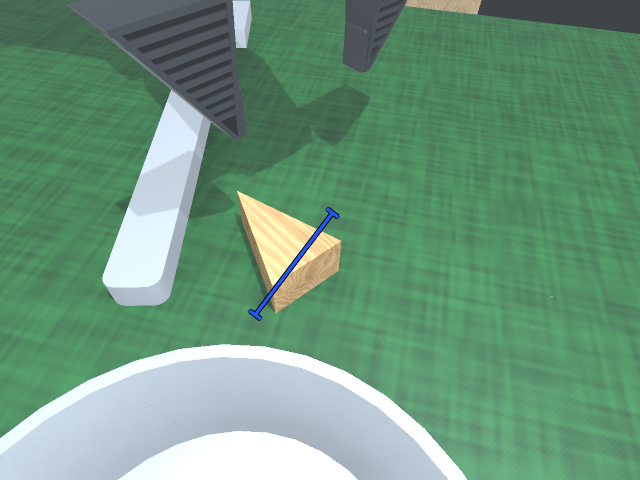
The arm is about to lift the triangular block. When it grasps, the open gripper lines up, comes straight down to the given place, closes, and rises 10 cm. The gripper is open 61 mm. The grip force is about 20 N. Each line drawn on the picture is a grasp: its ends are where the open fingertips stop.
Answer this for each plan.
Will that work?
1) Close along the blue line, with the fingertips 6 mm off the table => Yes.
